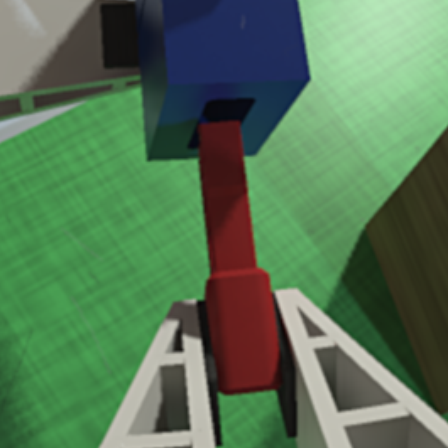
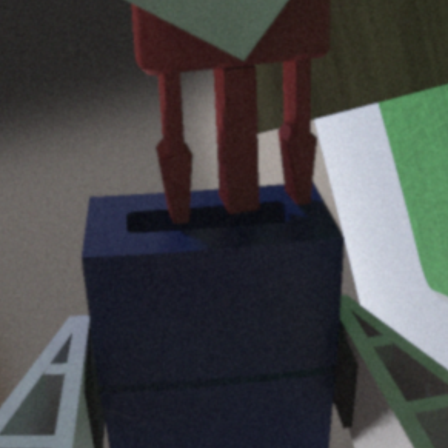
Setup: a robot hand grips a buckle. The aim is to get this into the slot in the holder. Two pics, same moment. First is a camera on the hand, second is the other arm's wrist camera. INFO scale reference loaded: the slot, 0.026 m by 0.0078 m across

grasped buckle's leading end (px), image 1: (217, 143)
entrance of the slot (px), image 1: (218, 125)
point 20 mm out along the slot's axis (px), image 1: (231, 245)
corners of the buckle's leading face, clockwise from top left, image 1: (198, 124), (239, 120), (233, 160), (198, 163)
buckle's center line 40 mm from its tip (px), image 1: (244, 379)
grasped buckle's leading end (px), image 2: (239, 205)
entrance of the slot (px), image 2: (208, 217)
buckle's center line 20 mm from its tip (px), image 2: (234, 84)
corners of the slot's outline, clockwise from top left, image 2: (126, 211), (284, 200), (293, 221), (126, 234)
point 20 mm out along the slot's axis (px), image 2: (203, 97)
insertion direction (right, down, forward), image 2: [0.03, 0.96, 0.27]
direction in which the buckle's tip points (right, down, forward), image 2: [0.05, 0.96, 0.27]
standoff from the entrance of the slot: 1.5 mm
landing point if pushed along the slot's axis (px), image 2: (239, 213)
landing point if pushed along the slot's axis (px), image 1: (216, 135)
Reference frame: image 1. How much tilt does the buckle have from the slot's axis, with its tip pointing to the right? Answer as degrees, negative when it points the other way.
0
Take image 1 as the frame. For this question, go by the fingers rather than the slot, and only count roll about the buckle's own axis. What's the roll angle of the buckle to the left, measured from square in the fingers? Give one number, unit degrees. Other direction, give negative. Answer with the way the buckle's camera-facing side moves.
0
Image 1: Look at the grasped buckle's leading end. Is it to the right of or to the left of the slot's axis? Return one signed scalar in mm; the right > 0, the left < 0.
-0.5
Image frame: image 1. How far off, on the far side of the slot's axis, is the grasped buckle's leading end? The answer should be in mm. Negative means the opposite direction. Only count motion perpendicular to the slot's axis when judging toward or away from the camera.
+5.0
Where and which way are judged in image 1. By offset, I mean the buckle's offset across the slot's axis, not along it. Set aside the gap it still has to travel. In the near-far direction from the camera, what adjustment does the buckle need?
Move it nearer the camera.
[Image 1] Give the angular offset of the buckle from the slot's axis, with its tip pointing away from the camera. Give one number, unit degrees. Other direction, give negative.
+1
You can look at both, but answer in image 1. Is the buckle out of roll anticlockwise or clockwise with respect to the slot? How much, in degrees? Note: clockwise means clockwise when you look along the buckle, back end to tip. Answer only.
anticlockwise, 8°
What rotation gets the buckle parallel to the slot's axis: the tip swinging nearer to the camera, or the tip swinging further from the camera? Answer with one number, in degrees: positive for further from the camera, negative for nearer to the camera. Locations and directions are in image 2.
0
